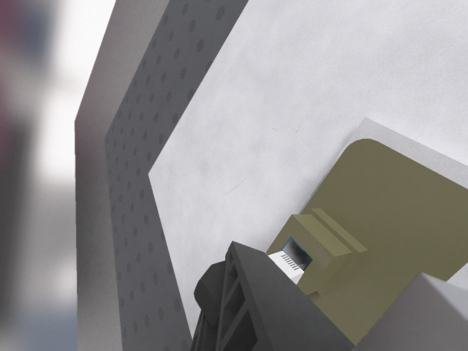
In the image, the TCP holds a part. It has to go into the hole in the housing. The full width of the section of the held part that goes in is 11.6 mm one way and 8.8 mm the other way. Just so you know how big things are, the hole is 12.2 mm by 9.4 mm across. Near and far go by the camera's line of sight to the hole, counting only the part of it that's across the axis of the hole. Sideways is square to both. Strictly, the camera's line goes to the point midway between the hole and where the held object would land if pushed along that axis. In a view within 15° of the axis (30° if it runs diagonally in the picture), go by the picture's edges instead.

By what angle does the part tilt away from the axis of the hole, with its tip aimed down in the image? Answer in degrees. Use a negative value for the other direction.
-5
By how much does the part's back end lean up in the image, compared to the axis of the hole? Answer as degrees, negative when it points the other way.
-5
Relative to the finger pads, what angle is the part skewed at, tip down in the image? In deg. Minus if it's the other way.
-4
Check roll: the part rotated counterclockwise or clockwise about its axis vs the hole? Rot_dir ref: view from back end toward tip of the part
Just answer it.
counterclockwise
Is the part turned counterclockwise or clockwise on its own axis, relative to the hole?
counterclockwise
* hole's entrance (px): x=296, y=254
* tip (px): x=289, y=266
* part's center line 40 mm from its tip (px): x=208, y=300
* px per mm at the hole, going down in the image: 2.5
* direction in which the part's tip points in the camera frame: [0.73, 0.00, 0.68]
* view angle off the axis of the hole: 35°
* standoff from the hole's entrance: 7.4 mm
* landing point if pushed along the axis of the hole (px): x=300, y=264
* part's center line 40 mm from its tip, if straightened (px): x=208, y=286
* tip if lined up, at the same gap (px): x=285, y=256
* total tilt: 6°
